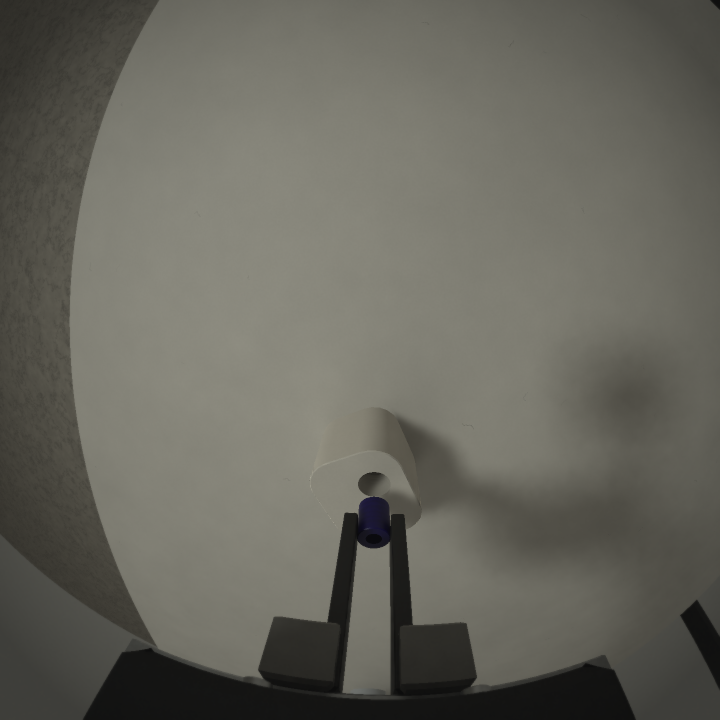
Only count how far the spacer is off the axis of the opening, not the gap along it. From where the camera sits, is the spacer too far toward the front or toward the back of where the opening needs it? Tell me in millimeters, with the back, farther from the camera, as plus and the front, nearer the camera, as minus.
+4.1 mm
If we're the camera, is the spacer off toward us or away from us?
away from us
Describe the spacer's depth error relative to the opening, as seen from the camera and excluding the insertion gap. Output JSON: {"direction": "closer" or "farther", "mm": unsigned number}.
{"direction": "farther", "mm": 4.1}
